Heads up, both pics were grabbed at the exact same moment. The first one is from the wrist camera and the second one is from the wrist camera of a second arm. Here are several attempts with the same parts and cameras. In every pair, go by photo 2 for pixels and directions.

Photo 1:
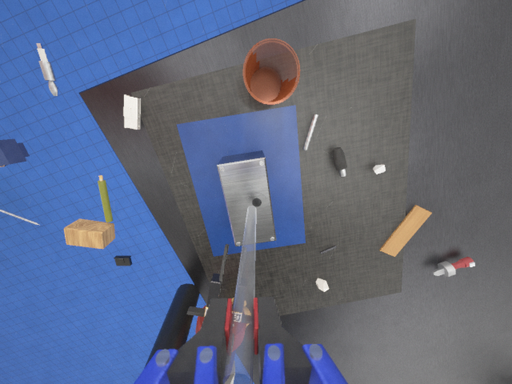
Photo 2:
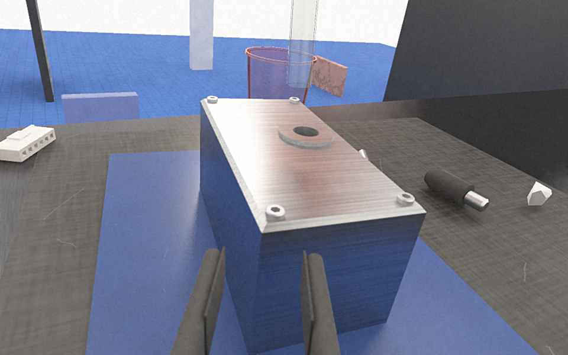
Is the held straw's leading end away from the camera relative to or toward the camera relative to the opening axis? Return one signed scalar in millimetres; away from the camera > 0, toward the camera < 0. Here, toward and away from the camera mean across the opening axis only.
-1.7
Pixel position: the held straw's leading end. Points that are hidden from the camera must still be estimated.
[298, 85]
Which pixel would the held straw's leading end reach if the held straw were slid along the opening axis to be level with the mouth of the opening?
[292, 130]

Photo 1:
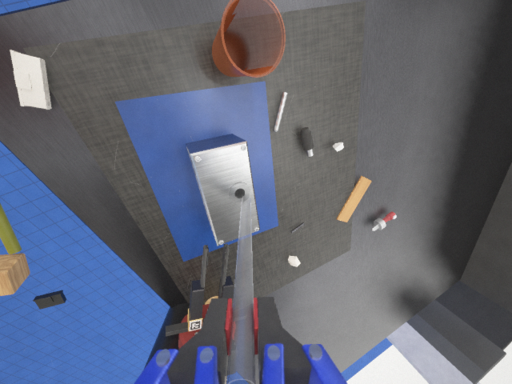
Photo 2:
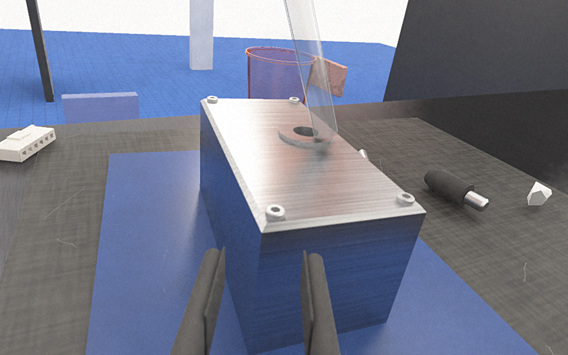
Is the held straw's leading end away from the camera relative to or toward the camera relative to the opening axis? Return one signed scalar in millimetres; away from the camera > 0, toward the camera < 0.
-5.2
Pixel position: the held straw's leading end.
[325, 133]
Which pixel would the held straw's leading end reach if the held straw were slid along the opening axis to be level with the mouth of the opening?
[324, 138]

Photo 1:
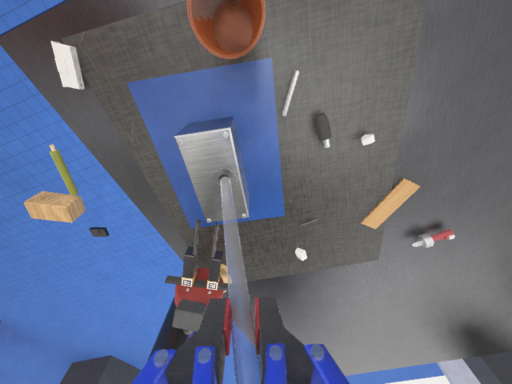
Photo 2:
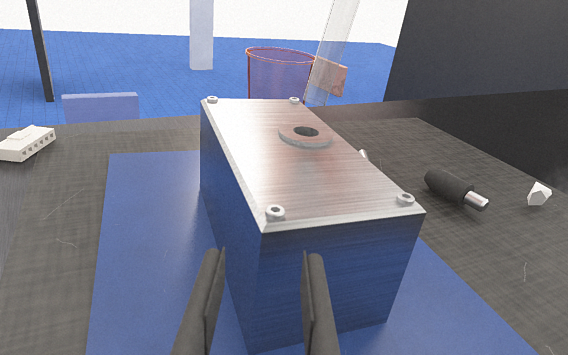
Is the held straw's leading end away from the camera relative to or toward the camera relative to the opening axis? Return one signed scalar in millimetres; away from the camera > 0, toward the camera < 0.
4.9
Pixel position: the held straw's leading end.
[314, 102]
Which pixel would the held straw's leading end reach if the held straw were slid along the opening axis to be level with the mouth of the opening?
[310, 128]
